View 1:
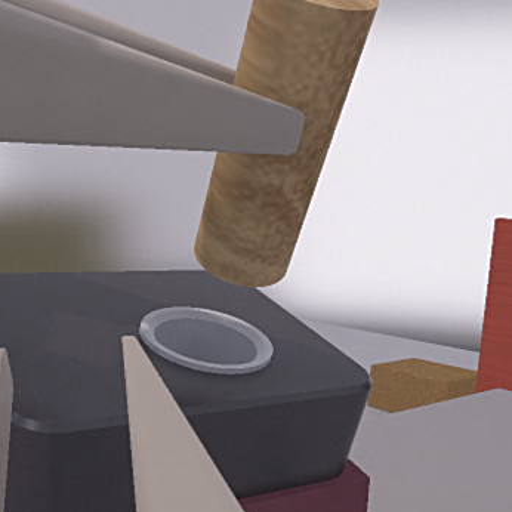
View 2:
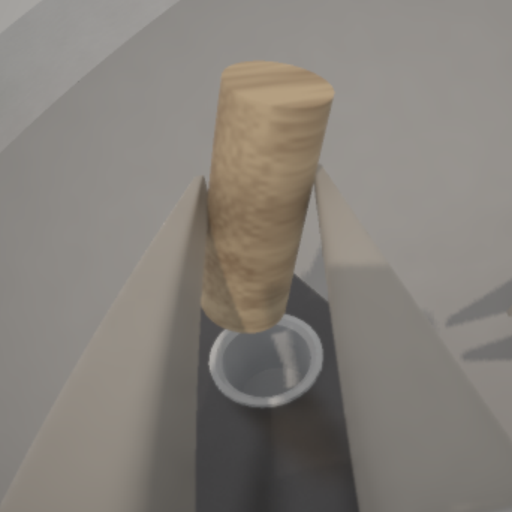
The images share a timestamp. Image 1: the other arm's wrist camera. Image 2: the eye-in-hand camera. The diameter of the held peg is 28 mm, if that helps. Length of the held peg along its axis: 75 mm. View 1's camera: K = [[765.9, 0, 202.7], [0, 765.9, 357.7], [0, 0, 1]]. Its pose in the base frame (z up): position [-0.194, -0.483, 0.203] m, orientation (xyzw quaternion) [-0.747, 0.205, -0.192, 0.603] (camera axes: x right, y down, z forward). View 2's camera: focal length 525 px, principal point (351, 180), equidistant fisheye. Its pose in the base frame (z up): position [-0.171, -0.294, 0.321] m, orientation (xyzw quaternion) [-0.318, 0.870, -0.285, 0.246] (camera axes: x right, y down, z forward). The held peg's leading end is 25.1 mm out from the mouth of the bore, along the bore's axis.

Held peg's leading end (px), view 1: (240, 257)
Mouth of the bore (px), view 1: (207, 335)
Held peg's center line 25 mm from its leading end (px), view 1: (262, 181)
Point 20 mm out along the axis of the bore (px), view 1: (221, 274)
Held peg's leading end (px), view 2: (243, 300)
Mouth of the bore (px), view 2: (265, 355)
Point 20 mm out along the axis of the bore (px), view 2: (256, 320)
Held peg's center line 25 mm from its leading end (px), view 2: (251, 241)
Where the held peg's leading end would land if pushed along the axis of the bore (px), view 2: (255, 346)
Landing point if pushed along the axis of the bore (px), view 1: (222, 334)
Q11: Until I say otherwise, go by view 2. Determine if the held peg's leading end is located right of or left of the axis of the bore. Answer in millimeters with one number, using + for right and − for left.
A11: -2
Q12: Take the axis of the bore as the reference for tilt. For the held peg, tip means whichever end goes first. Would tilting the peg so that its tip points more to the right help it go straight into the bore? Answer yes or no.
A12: yes
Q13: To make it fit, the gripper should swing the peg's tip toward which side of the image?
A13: Right
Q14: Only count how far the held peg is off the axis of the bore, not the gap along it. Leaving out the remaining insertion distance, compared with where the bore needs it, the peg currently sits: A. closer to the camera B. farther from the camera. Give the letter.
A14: B
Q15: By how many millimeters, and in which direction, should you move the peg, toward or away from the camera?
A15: 5 mm toward the camera
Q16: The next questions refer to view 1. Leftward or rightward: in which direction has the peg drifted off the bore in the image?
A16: Rightward
